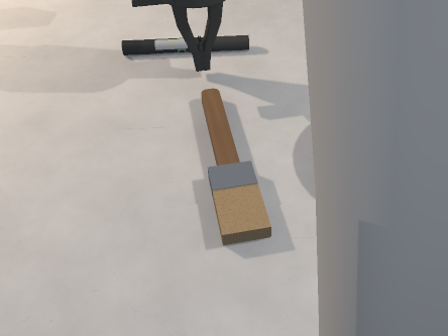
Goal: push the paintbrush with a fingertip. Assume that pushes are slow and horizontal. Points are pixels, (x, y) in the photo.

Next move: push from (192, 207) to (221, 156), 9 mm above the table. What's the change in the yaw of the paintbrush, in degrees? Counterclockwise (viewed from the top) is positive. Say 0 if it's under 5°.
0
